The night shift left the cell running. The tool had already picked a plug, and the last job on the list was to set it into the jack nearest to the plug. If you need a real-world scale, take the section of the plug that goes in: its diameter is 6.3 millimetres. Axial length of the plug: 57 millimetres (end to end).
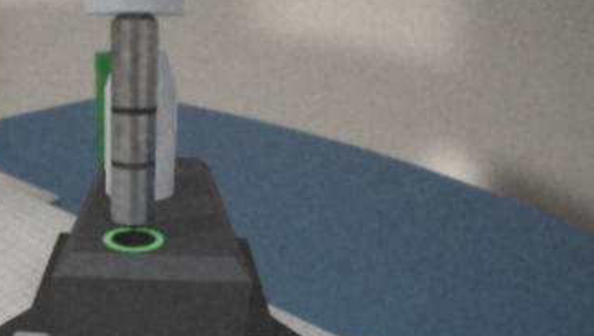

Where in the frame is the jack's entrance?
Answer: (133, 238)
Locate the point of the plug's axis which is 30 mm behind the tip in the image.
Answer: (135, 14)
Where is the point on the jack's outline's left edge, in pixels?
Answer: (110, 238)
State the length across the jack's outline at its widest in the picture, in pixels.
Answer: 46 px
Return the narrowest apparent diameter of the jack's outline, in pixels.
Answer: 18 px
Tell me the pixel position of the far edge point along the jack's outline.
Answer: (133, 230)
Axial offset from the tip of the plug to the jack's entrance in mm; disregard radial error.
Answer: 2 mm
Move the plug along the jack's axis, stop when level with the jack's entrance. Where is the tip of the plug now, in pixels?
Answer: (132, 234)
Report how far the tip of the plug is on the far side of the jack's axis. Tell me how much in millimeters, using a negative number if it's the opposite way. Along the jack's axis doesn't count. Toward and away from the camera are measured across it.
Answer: 2
